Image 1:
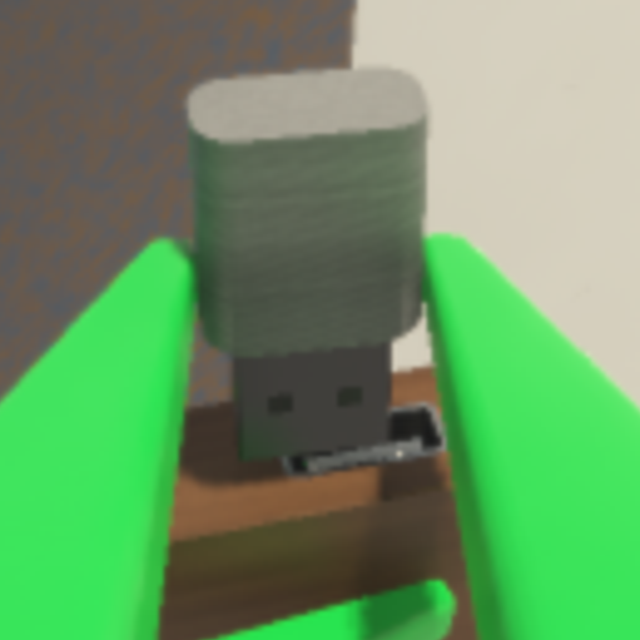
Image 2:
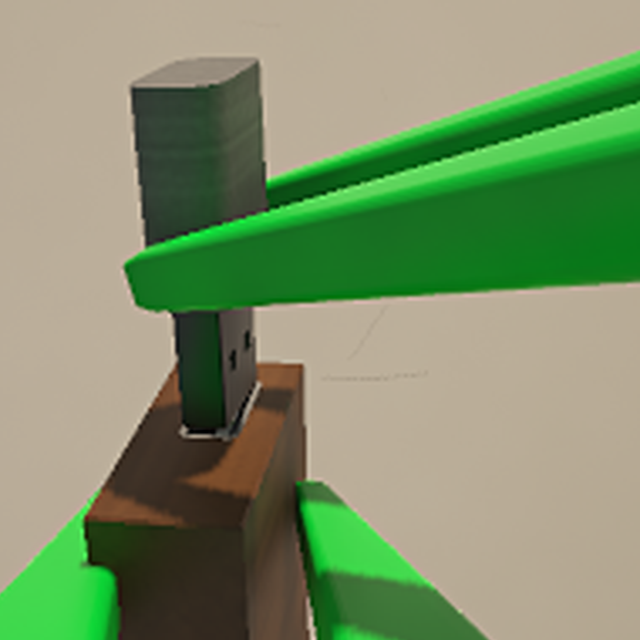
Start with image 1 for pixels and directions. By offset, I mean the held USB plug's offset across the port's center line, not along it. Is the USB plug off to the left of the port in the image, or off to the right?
It's off to the left.

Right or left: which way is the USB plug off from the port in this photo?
It's off to the left.

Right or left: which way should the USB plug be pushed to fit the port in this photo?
It should be pushed to the right.

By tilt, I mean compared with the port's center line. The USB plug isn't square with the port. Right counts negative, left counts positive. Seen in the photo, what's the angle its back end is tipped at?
-2°

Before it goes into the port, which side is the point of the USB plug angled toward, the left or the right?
It's angled toward the left.

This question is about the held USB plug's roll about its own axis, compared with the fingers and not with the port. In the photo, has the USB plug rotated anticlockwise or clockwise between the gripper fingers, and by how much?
It has rotated 8° anticlockwise between the fingers.

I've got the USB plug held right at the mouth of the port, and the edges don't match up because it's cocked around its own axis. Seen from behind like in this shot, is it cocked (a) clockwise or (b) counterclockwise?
a

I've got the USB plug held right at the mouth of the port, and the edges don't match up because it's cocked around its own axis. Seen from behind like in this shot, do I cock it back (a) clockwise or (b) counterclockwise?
b

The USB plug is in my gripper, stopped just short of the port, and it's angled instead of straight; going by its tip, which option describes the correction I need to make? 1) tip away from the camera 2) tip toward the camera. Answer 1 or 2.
1

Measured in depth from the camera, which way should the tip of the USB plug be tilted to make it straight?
Away from the camera

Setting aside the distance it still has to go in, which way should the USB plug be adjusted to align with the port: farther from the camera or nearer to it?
Farther

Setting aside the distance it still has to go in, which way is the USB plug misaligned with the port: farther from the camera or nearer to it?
Nearer
